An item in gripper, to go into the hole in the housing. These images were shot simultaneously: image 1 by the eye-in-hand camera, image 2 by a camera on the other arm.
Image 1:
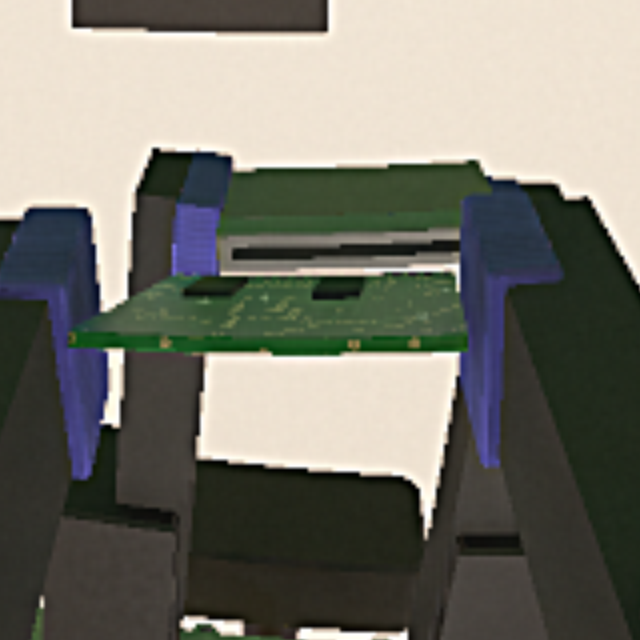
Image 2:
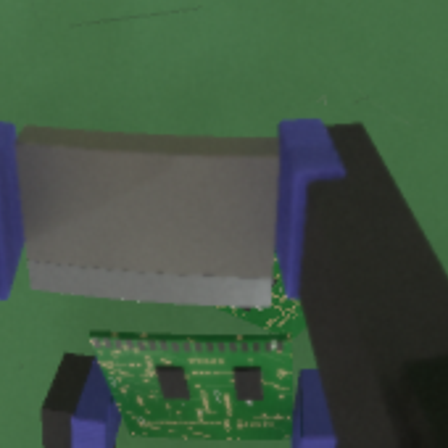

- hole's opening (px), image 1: (361, 250)
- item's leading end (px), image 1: (314, 280)
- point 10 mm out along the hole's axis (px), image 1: (363, 278)
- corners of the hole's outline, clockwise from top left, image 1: (230, 247), (492, 237), (492, 250), (230, 260)
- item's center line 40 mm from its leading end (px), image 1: (276, 330)
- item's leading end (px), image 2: (188, 337)
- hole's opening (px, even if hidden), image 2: (150, 292)
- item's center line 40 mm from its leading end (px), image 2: (207, 422)
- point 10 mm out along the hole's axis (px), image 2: (152, 332)
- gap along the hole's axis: 11.2 mm
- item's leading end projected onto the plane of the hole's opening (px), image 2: (188, 292)
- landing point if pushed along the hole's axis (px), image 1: (315, 249)
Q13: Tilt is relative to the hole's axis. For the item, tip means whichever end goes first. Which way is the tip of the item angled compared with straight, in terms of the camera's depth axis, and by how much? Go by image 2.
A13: Toward the camera, 15°
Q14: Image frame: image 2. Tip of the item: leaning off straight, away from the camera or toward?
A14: Toward
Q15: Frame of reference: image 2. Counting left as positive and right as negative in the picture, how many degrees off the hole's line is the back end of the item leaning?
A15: -6°
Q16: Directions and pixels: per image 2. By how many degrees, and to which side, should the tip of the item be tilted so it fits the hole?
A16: 6° to the right
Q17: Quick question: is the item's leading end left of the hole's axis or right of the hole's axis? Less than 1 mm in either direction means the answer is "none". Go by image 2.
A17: right
